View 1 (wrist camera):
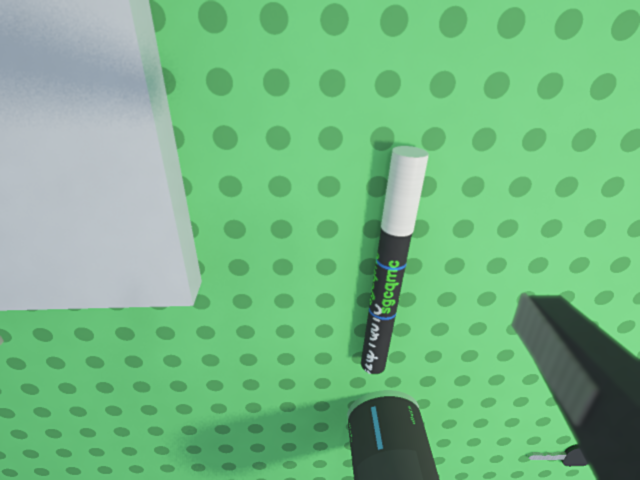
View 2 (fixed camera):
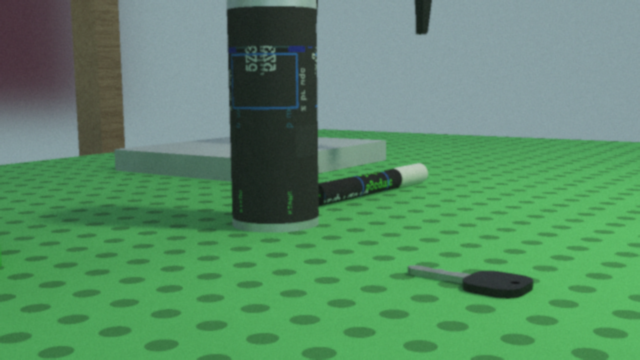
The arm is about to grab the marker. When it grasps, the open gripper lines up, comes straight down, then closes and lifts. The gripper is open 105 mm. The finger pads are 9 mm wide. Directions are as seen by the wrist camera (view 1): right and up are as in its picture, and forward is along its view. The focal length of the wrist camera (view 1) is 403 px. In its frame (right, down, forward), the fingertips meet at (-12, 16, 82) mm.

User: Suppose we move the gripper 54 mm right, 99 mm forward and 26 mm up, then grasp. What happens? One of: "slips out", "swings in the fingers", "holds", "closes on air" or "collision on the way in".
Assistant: closes on air

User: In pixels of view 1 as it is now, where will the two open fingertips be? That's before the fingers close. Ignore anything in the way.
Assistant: (296, 220) and (528, 214)

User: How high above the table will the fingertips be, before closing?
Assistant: 27 mm
